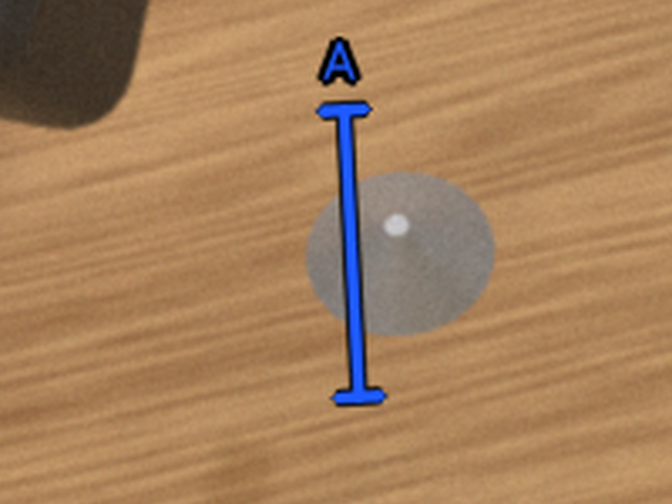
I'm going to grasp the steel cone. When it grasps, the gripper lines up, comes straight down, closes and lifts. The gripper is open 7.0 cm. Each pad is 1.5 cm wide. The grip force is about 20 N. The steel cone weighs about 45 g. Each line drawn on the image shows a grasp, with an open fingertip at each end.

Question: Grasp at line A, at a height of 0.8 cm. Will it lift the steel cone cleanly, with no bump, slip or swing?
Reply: No.
